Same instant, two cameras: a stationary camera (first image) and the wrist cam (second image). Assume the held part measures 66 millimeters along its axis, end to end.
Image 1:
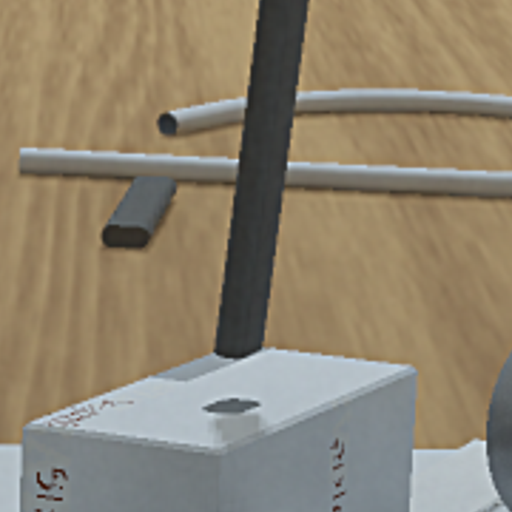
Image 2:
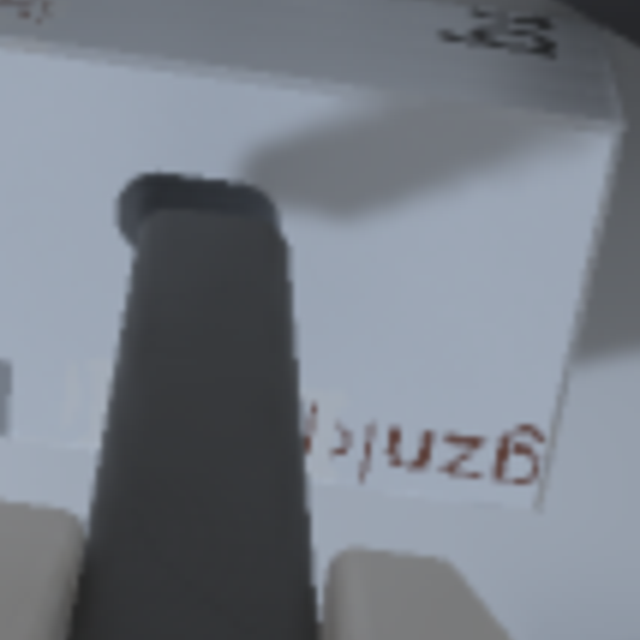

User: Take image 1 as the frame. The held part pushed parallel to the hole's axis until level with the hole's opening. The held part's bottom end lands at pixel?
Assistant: (235, 409)
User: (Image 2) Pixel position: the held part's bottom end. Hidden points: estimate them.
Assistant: (212, 248)
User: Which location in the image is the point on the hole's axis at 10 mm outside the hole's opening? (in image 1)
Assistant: (235, 331)
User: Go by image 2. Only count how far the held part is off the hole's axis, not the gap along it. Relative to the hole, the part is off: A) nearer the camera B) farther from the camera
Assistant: A
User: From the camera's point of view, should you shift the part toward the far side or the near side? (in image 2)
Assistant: The far side
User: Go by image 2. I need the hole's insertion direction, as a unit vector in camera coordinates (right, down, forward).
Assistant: [0.07, -0.51, 0.86]
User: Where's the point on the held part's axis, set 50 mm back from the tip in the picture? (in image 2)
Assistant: (198, 551)
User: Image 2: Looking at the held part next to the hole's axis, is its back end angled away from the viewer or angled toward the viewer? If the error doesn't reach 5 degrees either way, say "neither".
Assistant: Toward
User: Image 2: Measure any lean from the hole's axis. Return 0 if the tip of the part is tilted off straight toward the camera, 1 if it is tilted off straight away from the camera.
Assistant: 1
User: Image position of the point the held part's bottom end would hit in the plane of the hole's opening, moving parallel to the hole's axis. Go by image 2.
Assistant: (222, 206)
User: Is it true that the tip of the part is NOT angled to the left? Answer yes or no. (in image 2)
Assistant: no
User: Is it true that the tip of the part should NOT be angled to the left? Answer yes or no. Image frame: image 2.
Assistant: yes
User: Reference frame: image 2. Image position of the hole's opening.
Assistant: (197, 220)
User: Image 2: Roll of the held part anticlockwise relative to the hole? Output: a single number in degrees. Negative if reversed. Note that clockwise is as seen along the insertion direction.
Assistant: 0
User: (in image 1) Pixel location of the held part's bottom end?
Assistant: (238, 350)
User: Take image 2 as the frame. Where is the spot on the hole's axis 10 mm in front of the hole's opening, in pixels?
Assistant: (183, 275)
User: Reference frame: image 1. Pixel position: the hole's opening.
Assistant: (231, 406)
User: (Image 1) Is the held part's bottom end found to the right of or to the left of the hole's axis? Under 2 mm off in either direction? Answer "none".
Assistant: none
